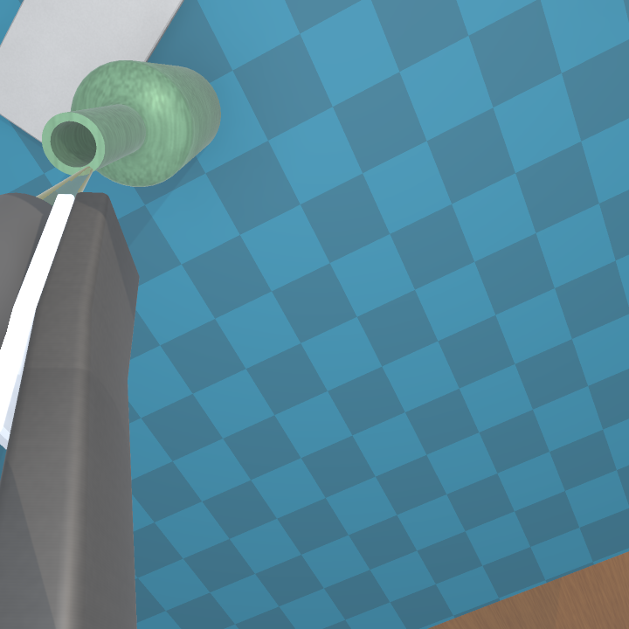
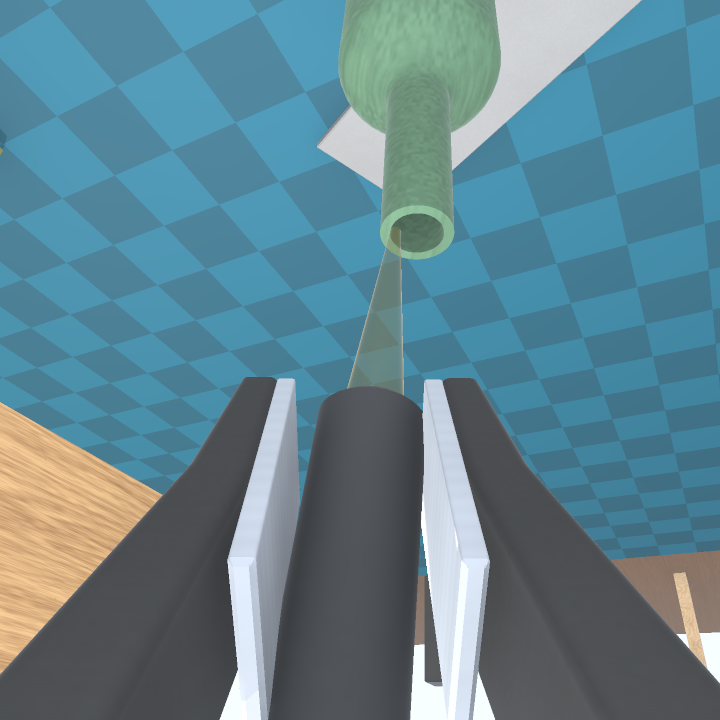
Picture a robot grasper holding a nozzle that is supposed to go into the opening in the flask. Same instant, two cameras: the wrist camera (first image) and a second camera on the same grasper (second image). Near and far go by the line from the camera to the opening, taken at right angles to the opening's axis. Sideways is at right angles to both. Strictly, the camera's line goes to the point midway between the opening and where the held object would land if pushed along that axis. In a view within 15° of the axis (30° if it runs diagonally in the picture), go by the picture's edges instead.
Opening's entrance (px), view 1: (73, 144)
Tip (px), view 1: (88, 170)
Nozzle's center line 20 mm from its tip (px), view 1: (62, 198)
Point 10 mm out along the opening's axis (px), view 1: (56, 149)
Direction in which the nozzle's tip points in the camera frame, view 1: [-0.10, -0.48, 0.87]
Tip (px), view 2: (395, 230)
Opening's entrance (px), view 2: (416, 233)
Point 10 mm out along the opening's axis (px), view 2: (416, 274)
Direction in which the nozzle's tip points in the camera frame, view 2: [0.11, -0.75, 0.65]
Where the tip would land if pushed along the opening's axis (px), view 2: (396, 212)
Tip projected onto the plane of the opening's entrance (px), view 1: (95, 167)
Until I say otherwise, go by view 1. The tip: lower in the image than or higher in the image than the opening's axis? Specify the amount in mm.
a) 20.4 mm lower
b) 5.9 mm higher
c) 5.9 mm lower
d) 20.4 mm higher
c
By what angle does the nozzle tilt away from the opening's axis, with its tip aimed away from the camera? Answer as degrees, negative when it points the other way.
1
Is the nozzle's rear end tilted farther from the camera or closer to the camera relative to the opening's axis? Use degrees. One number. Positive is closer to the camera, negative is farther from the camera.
1
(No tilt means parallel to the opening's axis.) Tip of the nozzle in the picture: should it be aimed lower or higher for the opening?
lower
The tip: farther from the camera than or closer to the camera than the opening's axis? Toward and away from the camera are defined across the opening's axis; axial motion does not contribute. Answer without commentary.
Closer
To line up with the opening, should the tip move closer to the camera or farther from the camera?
Farther
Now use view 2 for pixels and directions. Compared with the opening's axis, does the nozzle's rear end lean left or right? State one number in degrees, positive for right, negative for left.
-3
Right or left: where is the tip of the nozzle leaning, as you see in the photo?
right
